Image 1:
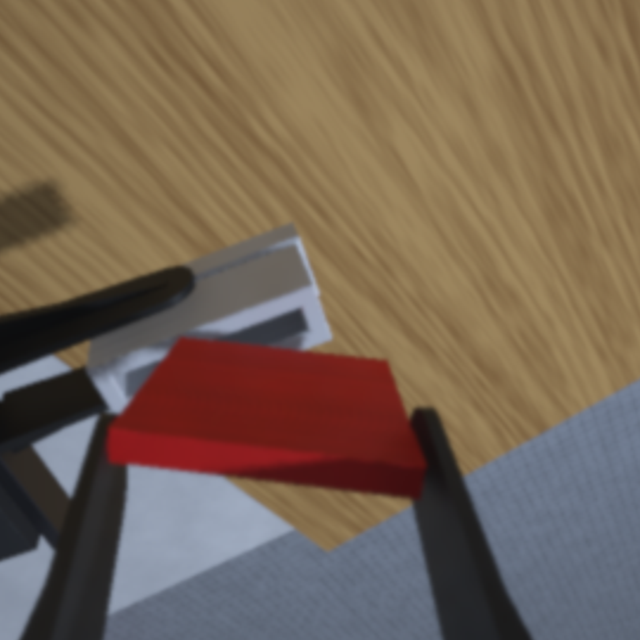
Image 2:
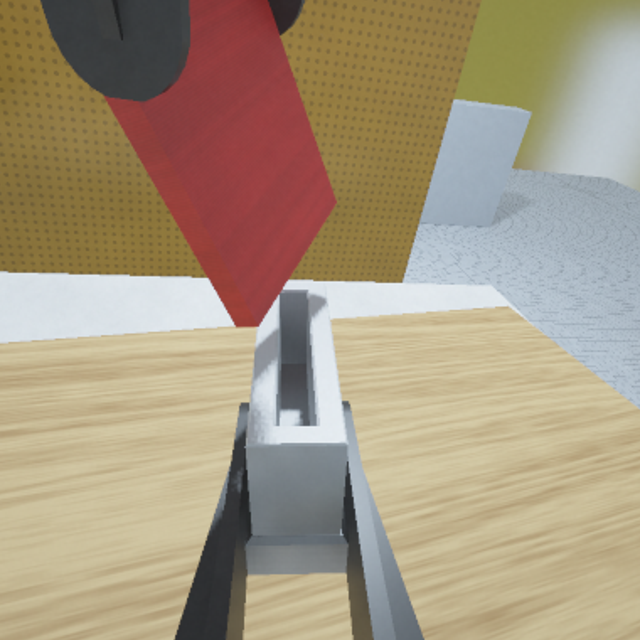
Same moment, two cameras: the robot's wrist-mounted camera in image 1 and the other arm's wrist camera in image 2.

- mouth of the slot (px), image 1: (210, 354)
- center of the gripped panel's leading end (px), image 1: (281, 359)
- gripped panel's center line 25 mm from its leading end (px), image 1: (276, 390)
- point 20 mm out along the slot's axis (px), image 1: (216, 398)
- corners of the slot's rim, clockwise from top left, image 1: (112, 378), (300, 308), (309, 331), (125, 399)
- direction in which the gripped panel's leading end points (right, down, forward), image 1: [0.08, -0.24, 0.97]
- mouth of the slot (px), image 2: (294, 344)
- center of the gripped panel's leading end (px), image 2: (293, 258)
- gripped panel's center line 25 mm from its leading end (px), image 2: (252, 165)
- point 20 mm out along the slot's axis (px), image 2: (294, 266)
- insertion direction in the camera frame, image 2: [-0.01, 0.84, 0.54]
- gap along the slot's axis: 13.9 mm
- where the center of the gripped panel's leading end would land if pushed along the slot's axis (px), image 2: (293, 306)
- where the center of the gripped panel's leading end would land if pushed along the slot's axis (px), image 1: (274, 331)
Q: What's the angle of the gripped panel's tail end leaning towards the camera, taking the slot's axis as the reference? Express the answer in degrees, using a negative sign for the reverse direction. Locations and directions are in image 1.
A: 20
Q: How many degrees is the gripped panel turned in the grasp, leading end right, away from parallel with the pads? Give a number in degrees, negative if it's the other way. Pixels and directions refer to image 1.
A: 5
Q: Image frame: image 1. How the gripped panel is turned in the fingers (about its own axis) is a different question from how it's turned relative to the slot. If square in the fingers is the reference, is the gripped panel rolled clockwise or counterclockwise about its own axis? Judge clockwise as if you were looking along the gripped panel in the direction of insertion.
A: clockwise
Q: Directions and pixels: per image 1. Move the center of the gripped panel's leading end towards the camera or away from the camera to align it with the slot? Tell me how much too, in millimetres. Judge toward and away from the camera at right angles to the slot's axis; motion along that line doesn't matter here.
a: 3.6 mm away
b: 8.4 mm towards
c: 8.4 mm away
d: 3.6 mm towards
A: a
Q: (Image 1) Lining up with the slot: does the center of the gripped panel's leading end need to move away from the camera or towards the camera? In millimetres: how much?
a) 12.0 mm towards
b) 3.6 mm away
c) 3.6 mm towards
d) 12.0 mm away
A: b
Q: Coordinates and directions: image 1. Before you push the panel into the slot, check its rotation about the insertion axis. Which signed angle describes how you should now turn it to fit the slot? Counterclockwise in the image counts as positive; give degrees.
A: +25°
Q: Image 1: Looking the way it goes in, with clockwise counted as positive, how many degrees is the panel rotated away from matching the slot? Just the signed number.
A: +25
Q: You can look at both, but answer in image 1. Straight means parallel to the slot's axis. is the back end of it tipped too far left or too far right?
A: left
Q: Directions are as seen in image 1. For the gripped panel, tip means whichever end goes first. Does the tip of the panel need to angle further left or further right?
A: Further left
